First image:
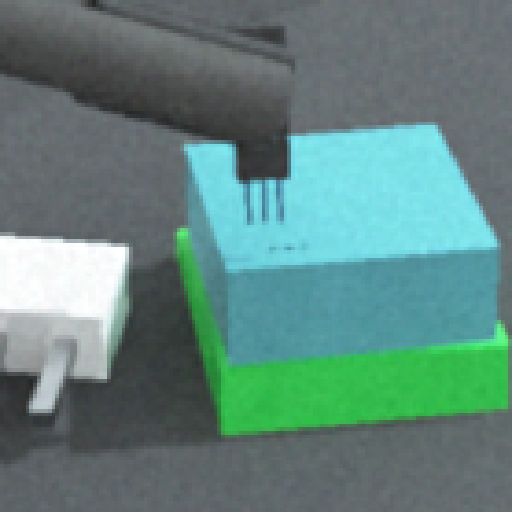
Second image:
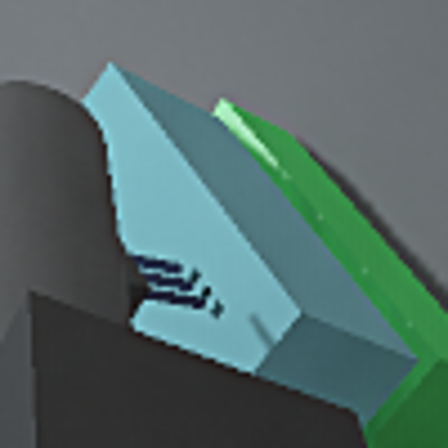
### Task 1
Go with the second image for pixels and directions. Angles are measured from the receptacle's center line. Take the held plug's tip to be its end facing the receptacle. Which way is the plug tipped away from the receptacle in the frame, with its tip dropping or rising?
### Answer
rising
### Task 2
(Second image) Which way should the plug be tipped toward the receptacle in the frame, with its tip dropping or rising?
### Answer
dropping
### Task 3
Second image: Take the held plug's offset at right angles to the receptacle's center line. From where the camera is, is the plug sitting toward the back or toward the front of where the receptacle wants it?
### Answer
front
